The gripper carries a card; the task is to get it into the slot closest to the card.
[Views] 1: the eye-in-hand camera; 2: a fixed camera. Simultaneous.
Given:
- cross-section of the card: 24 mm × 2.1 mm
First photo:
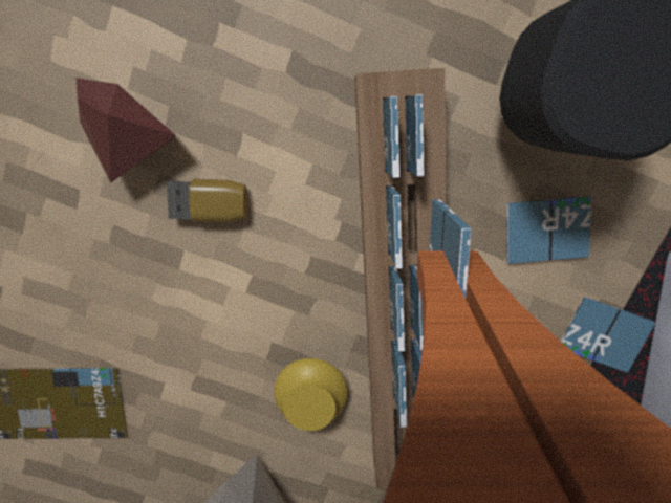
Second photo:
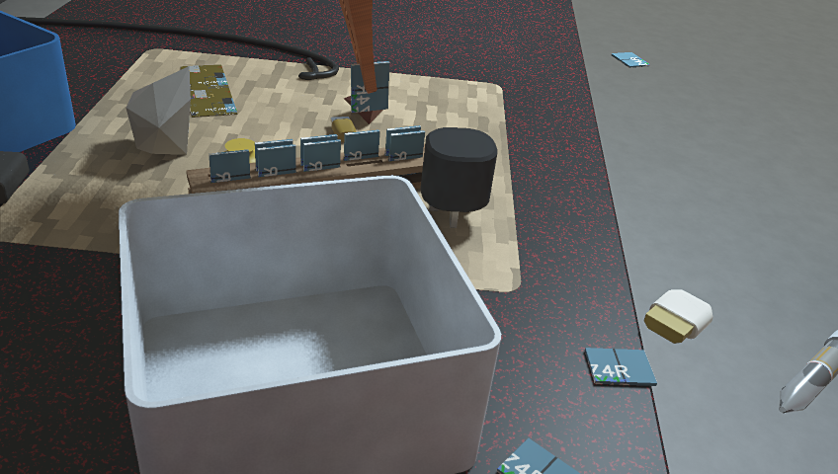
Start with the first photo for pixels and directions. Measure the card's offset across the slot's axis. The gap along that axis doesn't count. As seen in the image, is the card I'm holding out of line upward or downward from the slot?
upward
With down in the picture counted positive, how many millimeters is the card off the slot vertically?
-1.3 mm
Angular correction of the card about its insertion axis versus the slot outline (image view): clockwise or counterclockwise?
counterclockwise
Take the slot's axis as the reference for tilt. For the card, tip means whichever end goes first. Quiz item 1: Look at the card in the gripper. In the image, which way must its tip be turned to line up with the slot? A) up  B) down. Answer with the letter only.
B
